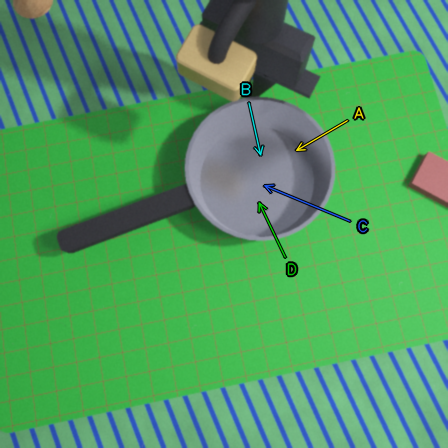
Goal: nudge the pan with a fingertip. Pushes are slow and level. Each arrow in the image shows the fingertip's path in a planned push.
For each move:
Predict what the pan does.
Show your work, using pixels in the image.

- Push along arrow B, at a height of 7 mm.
Center of mass: (249, 179)
Path: (249, 102) to (260, 154)
Looking along the push, its line passes 19 mm left of the center of mass.
Pushing on the left turns it clockwise.
Answer: It slides, and turns clockwise by about 20° (seen from above).
